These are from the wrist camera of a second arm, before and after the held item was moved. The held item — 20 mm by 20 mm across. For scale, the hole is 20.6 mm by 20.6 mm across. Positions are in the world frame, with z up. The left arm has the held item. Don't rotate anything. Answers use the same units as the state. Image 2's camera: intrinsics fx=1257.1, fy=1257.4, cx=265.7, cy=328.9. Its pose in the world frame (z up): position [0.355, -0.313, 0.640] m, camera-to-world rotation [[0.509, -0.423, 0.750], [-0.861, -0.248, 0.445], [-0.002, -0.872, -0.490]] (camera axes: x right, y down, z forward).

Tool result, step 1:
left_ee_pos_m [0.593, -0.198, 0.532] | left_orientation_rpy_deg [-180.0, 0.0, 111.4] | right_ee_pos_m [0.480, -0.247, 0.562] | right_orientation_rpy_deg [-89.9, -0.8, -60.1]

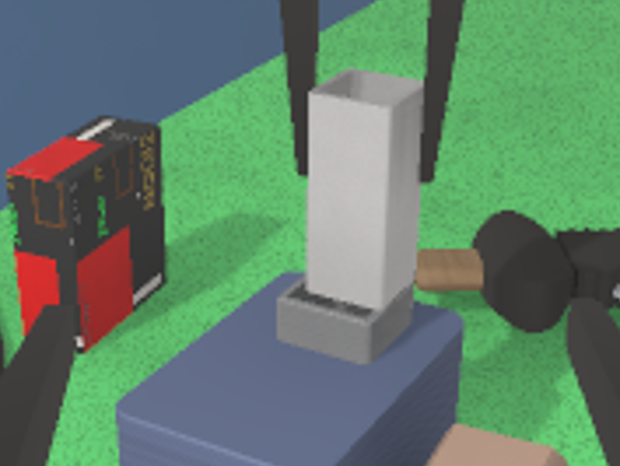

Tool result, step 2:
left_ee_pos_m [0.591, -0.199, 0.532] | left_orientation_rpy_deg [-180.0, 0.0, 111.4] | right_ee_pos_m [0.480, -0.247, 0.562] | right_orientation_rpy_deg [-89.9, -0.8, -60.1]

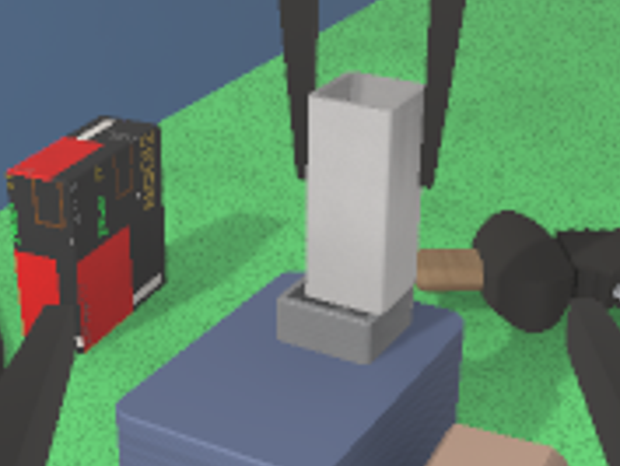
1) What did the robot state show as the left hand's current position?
[0.591, -0.199, 0.532]
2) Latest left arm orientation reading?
[-180.0, 0.0, 111.4]
